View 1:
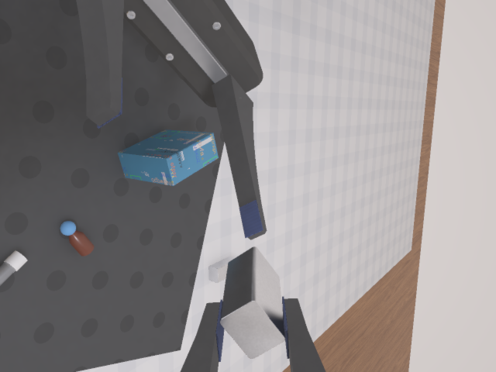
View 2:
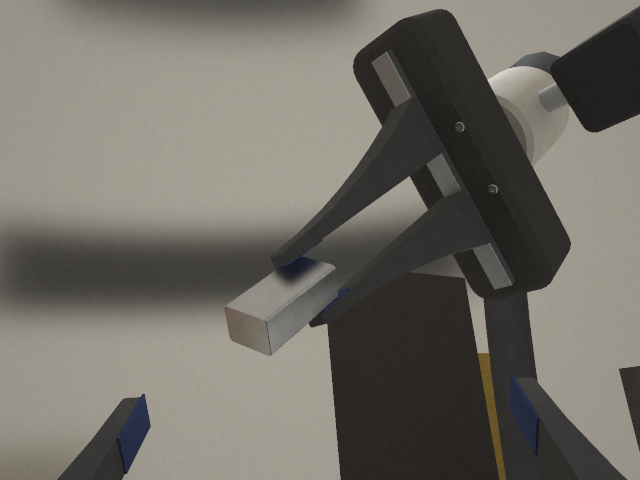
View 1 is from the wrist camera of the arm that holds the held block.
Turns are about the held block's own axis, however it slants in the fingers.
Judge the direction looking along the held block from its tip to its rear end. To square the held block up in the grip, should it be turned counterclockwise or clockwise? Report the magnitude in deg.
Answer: counterclockwise, 31 degrees

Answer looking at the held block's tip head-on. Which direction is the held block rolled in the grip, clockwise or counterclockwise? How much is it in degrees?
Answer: clockwise, 31 degrees
